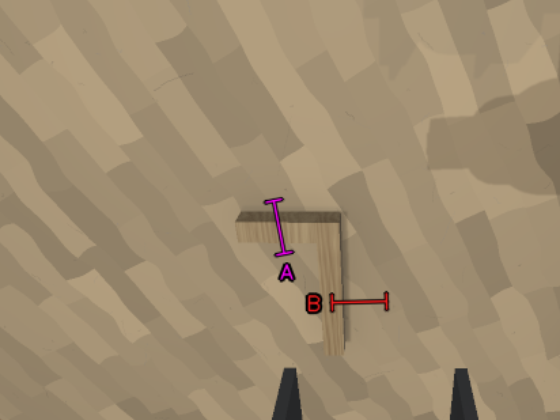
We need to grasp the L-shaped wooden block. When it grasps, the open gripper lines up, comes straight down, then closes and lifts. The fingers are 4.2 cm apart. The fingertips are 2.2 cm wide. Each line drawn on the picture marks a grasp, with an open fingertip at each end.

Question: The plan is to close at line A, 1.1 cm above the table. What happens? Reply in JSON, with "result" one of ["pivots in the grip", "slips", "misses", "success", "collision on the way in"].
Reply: {"result": "success"}
